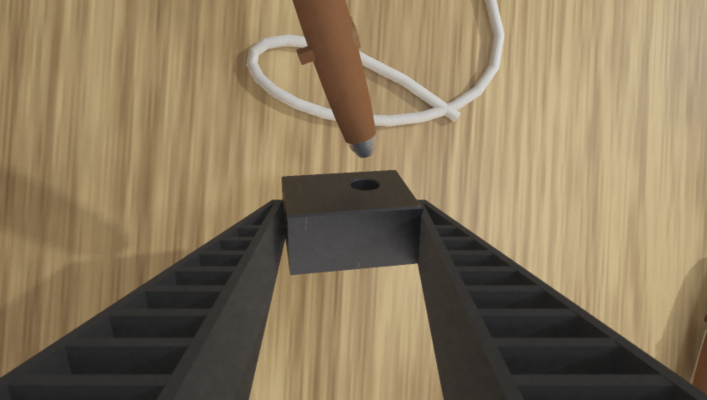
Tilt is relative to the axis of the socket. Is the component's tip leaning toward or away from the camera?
It's leaning away from the camera.
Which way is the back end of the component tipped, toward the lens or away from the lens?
Toward the lens
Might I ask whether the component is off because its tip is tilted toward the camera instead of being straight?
No
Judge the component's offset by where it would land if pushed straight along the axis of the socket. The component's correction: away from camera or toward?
Toward the camera.
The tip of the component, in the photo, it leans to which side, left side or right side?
right
